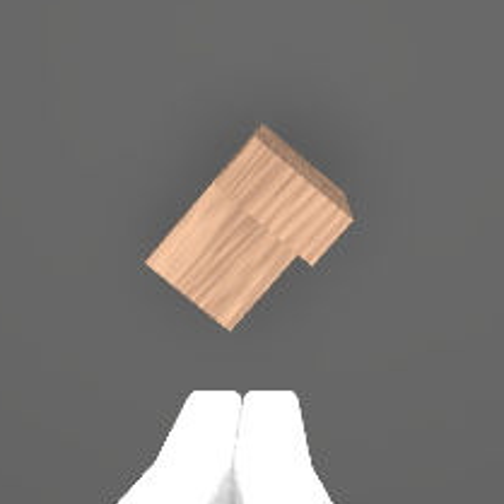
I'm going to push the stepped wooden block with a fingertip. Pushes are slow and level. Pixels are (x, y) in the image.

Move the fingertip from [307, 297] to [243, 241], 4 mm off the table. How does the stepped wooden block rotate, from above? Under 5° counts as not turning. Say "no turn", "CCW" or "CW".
CW
